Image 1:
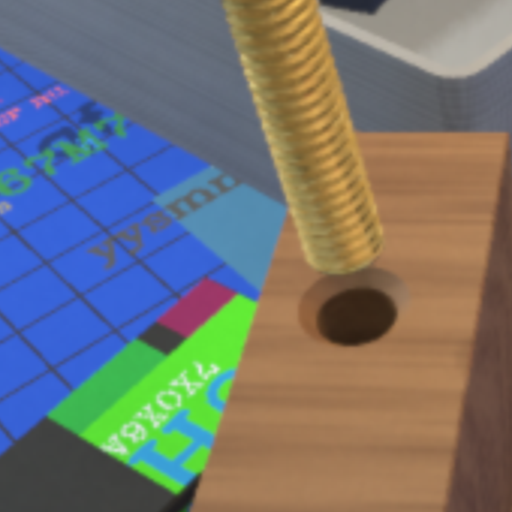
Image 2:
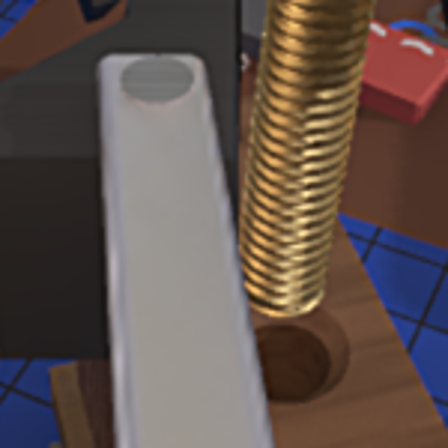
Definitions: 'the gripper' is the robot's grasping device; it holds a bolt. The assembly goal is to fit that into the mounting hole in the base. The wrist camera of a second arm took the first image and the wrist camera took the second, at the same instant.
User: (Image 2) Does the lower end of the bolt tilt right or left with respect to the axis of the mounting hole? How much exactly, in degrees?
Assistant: Left, 5 degrees
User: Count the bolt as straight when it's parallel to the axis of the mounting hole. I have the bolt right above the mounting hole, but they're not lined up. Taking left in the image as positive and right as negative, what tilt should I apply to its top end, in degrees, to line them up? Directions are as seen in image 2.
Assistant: 5°
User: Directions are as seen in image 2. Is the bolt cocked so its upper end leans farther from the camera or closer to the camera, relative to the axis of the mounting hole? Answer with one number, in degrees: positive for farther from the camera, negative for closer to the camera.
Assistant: 0
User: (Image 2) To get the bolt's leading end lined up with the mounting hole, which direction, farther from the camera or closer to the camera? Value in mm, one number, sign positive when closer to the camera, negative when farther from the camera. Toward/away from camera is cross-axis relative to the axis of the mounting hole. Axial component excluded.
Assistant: 0.1
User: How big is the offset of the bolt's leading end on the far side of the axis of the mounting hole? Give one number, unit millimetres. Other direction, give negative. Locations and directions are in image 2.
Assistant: 0.1
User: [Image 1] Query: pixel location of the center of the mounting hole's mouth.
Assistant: (354, 305)
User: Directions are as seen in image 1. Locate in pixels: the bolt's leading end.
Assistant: (346, 251)
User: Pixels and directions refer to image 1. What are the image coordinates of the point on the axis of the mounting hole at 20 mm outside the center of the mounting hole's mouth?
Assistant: (327, 187)
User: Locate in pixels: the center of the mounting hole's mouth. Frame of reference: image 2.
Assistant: (282, 348)
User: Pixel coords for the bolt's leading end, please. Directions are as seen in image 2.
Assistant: (277, 284)
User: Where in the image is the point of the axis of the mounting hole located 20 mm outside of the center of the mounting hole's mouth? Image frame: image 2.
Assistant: (288, 214)
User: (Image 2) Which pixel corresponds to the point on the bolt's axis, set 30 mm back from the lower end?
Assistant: (311, 62)
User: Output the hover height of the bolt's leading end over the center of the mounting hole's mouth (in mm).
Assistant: 9.9 mm
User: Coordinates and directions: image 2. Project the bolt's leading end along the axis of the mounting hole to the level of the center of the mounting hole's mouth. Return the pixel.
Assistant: (275, 348)
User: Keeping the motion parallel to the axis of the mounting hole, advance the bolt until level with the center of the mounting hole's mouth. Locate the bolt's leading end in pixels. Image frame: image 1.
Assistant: (359, 307)
